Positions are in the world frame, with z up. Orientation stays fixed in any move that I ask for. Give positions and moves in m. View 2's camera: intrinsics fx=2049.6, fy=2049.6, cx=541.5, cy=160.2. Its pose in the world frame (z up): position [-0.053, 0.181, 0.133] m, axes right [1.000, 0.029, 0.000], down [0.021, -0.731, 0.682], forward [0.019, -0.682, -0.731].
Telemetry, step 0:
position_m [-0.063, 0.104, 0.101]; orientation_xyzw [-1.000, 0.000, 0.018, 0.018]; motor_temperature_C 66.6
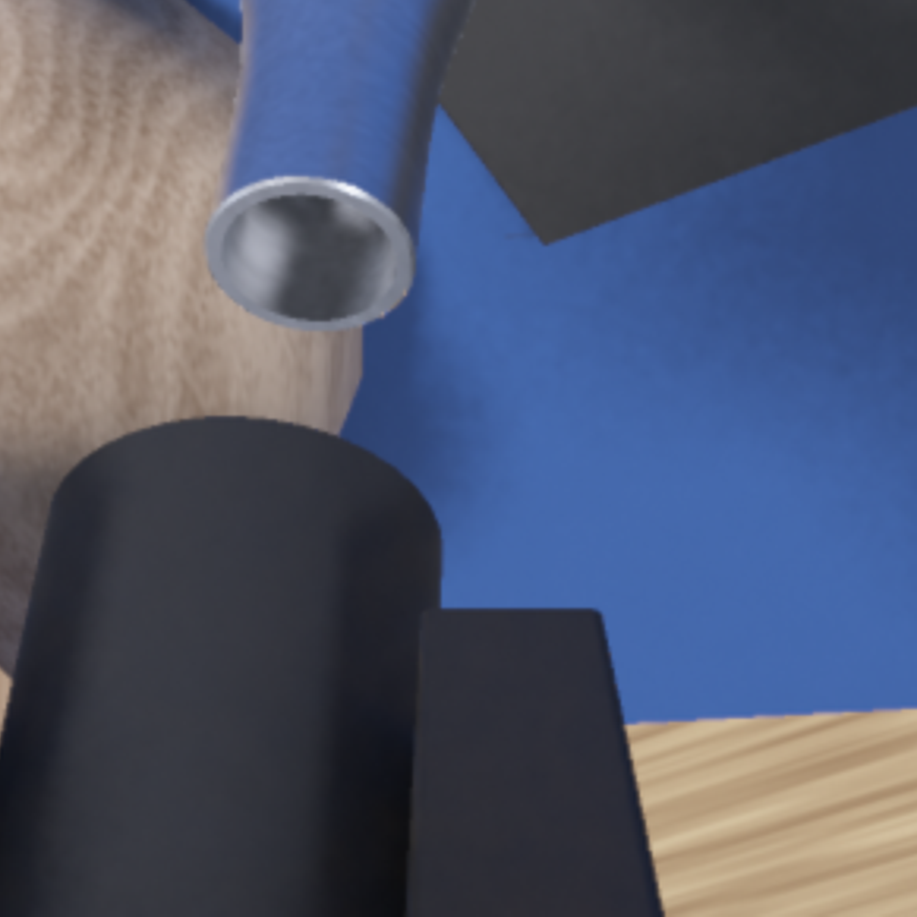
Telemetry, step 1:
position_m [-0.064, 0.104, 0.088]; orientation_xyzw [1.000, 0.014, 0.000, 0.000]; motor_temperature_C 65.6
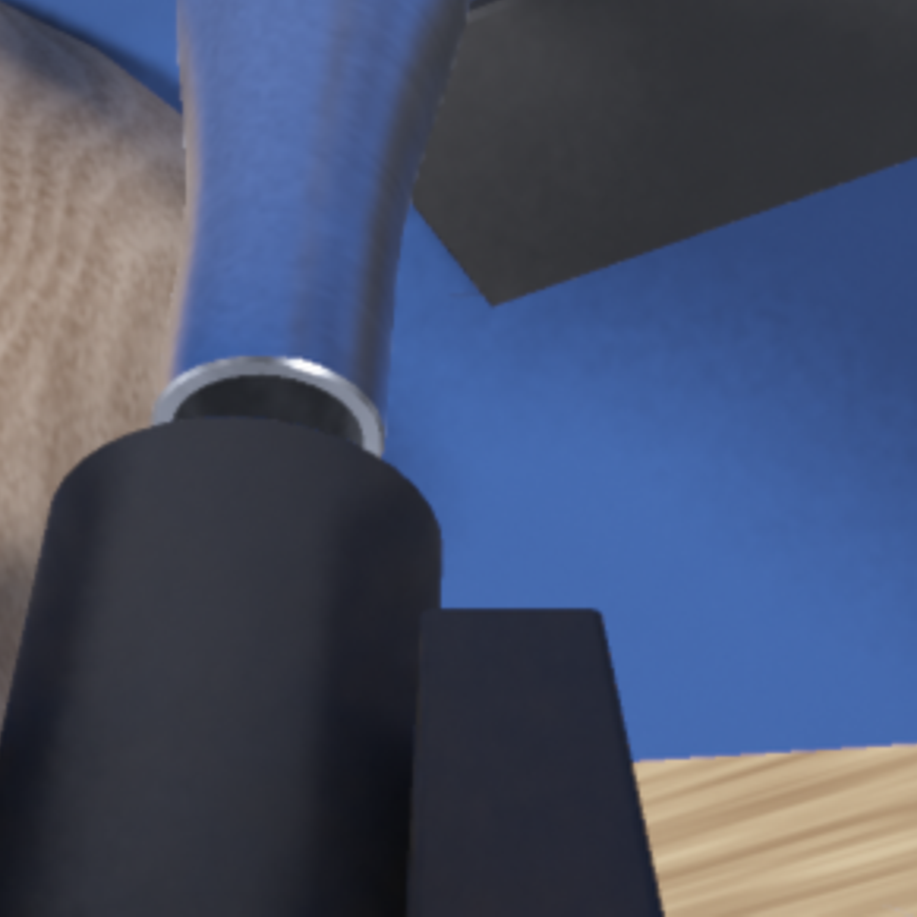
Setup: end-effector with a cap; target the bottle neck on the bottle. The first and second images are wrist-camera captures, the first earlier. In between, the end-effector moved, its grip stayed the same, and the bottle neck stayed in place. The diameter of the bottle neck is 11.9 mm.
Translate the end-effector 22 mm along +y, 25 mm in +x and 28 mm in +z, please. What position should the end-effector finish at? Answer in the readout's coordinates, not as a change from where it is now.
[-0.039, 0.126, 0.116]
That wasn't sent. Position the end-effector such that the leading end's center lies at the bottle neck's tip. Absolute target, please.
[-0.064, 0.100, 0.079]
